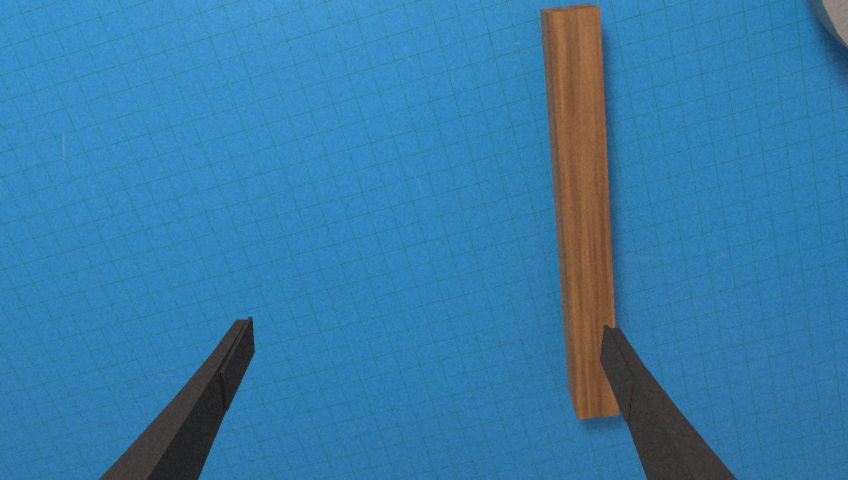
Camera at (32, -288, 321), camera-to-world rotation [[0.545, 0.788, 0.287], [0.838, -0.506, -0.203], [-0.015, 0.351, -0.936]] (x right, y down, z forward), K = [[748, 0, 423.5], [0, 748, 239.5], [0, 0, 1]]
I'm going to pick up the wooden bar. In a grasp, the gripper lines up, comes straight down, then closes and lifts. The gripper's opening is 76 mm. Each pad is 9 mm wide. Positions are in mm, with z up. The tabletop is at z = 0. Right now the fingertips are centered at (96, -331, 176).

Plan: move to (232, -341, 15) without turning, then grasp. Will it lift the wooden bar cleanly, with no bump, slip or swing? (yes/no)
yes
